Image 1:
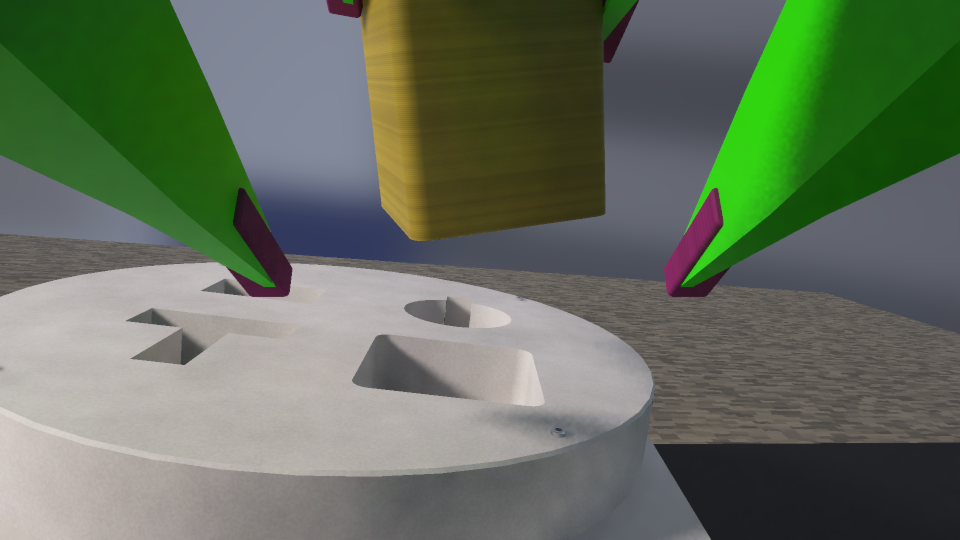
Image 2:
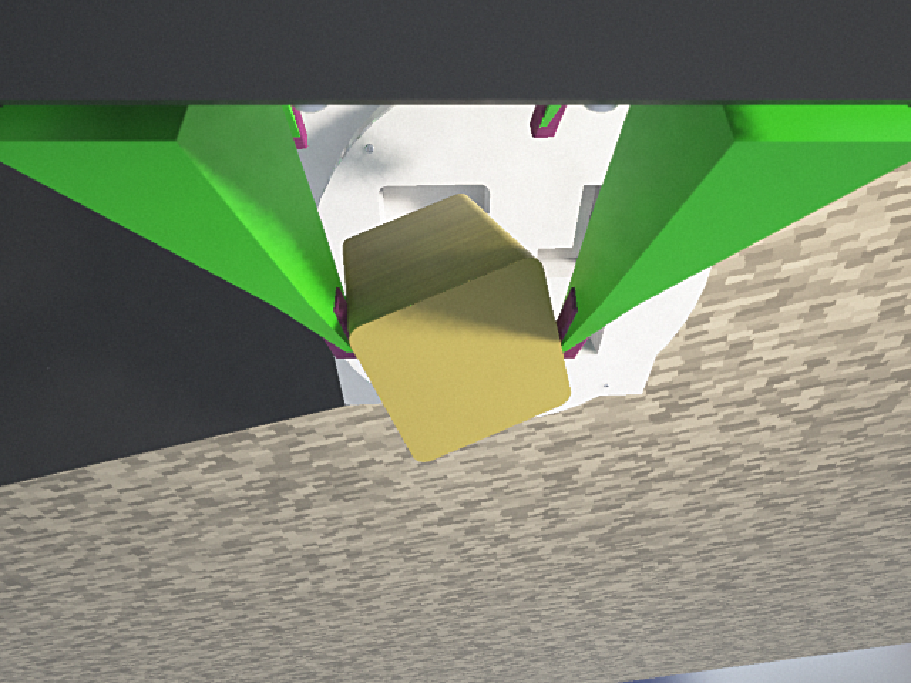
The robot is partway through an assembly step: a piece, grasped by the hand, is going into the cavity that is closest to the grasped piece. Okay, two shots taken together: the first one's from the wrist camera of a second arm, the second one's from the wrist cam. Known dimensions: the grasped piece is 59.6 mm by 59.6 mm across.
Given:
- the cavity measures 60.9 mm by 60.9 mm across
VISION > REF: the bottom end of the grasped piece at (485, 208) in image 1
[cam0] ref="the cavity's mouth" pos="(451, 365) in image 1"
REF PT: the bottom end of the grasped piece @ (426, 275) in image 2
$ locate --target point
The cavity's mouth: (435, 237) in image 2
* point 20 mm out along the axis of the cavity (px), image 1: (458, 310)
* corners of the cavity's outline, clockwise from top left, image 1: (377, 333), (531, 350), (546, 408), (348, 385)
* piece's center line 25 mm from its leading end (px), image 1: (479, 130)
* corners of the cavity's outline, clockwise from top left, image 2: (376, 186), (490, 183), (485, 281), (387, 284)
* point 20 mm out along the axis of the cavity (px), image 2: (436, 254)
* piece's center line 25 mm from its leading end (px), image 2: (437, 298)
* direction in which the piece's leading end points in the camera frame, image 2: [-0.24, -0.50, 0.83]
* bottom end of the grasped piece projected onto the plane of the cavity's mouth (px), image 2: (426, 223)
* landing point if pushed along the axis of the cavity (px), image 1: (464, 375)
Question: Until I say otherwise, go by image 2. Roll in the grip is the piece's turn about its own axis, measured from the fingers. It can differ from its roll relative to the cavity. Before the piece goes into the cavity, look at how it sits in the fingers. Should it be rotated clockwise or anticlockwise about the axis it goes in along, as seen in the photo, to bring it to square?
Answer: It should be rotated clockwise.
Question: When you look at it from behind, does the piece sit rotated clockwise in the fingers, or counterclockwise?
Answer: counterclockwise
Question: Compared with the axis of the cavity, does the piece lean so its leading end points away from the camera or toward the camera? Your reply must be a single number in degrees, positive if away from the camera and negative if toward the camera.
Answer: 8
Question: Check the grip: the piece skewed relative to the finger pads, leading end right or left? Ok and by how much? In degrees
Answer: left, 14 degrees
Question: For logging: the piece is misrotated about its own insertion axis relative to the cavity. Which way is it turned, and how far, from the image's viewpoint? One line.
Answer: counterclockwise 17 degrees
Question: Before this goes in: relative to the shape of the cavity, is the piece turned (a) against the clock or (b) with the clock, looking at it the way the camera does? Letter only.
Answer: a
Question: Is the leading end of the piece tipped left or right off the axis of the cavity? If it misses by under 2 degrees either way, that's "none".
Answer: left
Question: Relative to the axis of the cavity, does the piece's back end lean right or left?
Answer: right
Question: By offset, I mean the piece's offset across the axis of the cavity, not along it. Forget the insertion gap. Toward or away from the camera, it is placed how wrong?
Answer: Too much toward the camera
